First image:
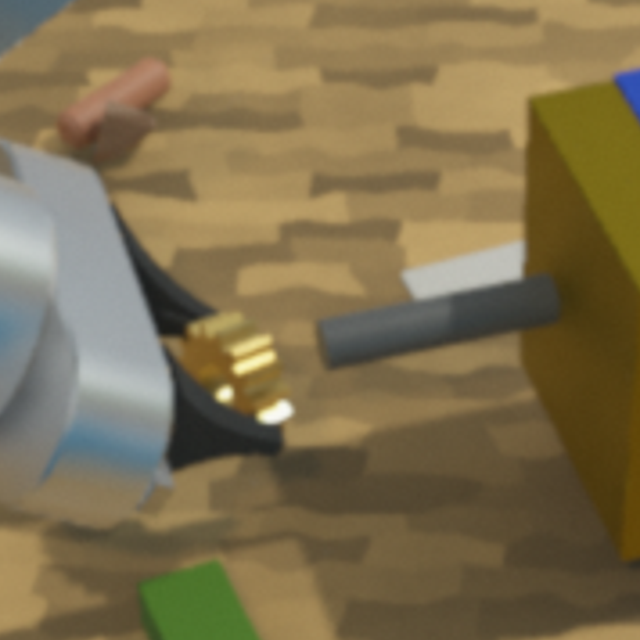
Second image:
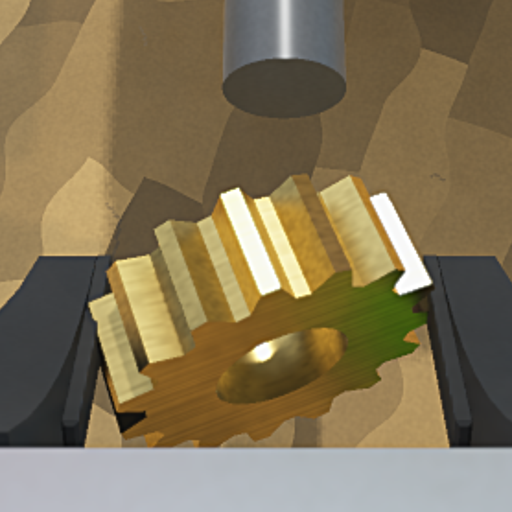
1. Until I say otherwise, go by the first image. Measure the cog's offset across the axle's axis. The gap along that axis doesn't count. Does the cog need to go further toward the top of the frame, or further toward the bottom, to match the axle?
Further toward the top
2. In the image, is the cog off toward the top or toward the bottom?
Bottom
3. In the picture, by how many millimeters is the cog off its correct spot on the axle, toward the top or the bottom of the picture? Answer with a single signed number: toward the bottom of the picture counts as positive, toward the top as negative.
+4 mm
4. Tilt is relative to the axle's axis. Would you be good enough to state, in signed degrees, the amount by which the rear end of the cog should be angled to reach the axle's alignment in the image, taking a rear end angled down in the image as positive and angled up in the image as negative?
-8.5°
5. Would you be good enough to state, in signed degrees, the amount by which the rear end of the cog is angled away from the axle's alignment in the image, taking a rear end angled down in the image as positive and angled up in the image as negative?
+8.5°
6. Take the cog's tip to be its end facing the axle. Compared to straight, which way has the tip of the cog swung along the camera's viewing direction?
Away from the camera
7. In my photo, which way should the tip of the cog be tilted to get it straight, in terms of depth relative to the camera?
Toward the camera
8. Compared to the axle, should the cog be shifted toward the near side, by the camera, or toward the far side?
Toward the near side, 9 mm.
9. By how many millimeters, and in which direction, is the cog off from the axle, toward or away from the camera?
9 mm away from the camera
